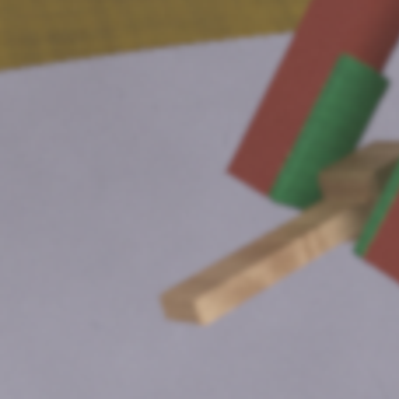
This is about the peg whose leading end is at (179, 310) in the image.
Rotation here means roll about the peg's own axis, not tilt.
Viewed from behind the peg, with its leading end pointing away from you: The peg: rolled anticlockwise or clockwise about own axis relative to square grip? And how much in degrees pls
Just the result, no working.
clockwise, 29 degrees
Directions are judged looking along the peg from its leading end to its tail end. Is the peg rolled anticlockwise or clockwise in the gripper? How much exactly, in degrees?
anticlockwise, 29 degrees
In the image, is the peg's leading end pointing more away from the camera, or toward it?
toward
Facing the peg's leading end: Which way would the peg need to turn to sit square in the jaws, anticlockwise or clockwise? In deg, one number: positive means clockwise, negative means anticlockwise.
29
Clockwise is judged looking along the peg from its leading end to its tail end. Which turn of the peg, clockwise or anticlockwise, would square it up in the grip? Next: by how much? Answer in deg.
clockwise, 29 degrees
